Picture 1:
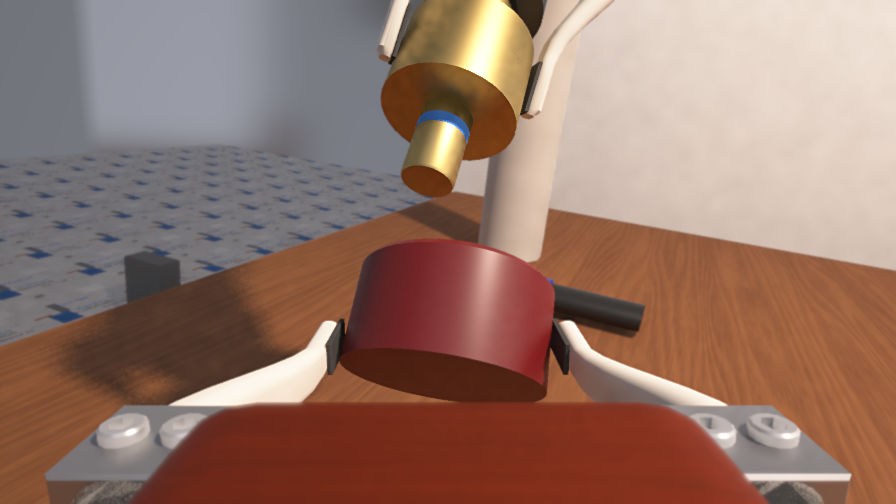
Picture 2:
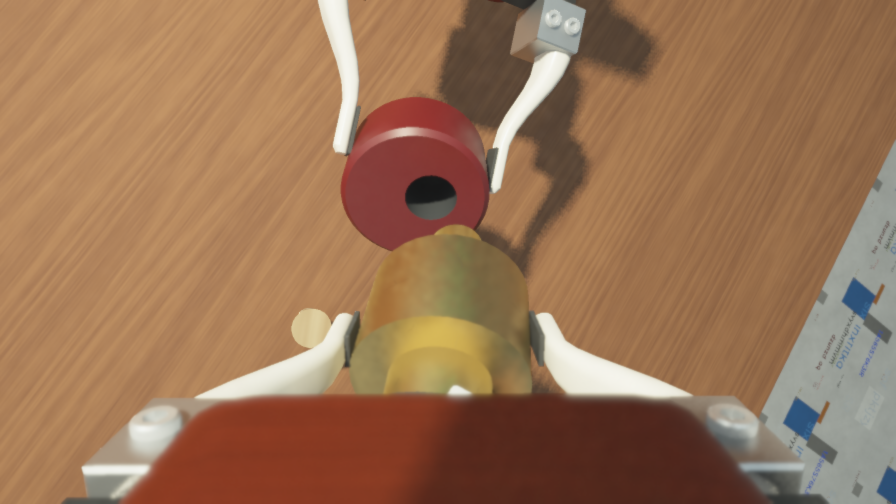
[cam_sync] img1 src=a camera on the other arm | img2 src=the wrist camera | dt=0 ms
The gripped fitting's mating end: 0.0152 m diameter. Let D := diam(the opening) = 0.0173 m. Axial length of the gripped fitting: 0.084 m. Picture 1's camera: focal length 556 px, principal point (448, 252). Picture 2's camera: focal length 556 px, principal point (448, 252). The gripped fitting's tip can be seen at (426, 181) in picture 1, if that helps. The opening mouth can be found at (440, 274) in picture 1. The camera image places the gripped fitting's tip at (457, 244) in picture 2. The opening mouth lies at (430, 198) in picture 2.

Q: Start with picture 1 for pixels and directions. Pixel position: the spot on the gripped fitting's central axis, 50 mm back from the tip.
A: (468, 52)
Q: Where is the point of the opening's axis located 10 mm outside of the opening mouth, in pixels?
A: (446, 239)
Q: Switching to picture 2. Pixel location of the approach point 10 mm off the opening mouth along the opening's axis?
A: (430, 214)
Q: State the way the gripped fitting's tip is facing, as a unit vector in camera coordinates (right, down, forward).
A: [0.09, -0.60, 0.80]
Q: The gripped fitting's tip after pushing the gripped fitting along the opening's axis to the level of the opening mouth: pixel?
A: (455, 199)
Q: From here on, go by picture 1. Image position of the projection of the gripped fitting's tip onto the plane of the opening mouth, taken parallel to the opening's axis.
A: (409, 265)
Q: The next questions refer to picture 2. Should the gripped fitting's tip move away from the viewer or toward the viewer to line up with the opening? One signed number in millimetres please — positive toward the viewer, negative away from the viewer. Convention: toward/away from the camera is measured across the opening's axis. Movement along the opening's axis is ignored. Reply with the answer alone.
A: 0.5
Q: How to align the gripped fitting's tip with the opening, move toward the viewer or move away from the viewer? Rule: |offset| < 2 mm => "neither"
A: neither
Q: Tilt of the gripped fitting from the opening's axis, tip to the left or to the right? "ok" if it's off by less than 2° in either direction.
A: Right
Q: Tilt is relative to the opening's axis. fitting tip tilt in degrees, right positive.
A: 5
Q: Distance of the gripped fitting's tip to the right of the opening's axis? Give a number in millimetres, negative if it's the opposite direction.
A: 8.2
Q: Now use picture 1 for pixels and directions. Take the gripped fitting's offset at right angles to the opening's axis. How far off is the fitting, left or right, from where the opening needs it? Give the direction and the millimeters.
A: 8.0 mm left
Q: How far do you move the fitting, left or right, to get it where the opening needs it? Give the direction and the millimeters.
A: 8.0 mm right
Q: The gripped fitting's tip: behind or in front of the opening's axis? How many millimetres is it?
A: In front, 1.7 mm
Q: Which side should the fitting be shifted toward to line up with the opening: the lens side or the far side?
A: the far side
